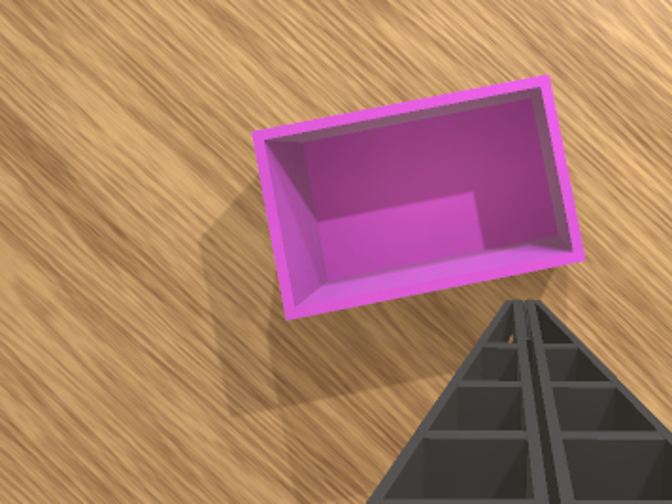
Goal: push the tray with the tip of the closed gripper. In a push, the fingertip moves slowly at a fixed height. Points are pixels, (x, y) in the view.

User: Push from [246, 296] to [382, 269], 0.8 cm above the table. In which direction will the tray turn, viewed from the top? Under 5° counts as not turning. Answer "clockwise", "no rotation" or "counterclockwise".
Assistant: counterclockwise
